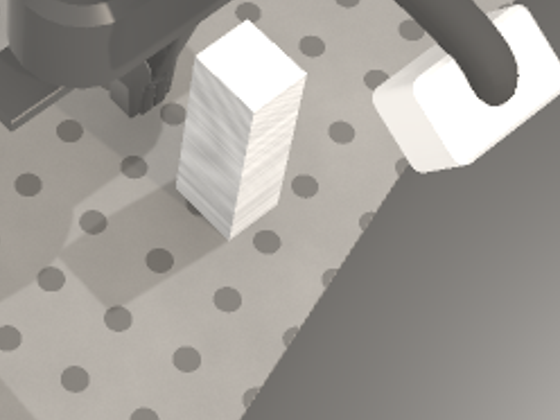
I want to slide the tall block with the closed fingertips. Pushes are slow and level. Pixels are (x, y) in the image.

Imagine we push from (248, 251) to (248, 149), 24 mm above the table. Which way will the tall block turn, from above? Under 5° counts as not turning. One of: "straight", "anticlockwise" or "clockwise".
anticlockwise
